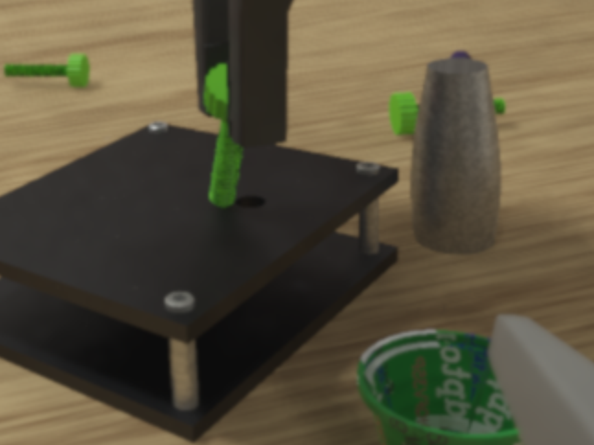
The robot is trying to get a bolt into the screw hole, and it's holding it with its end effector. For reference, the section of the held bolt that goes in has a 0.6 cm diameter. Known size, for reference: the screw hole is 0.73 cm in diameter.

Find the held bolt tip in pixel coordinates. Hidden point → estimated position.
(221, 198)
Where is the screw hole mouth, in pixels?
(250, 201)
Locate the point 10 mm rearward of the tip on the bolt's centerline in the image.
(226, 169)
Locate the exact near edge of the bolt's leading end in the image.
(221, 207)
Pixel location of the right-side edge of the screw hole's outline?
(265, 201)
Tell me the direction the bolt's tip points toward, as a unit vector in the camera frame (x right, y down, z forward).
[-0.01, 0.75, 0.66]
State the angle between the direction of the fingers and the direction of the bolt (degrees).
26.1
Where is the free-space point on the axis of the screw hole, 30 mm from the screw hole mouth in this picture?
(245, 81)
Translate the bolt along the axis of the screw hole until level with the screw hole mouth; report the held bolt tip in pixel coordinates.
(222, 203)
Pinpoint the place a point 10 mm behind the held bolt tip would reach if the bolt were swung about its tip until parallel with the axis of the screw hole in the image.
(220, 158)
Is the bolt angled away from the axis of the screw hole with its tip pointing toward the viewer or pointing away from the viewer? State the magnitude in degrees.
24.9° away
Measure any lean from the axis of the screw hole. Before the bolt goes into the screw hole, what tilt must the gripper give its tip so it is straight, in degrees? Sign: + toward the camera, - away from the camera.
+24.9°
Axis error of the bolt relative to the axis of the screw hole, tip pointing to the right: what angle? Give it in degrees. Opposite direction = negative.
-8.0
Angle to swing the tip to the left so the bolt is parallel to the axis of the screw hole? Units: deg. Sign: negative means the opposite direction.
-8.0
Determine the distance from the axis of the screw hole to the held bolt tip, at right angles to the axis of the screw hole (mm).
6.7
